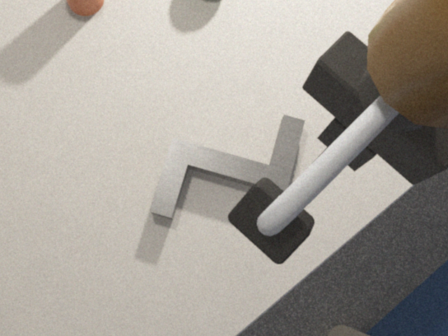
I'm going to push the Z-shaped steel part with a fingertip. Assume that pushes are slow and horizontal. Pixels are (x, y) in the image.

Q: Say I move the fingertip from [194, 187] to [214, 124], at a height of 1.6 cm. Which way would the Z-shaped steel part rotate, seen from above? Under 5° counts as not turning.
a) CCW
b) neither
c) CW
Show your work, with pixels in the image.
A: In the image, it goes mostly up.
The center of mass is at [228, 167].
The push's line passes left of the center of mass.
Pushing up, left of the center of mass, turns it clockwise.
Answer: c
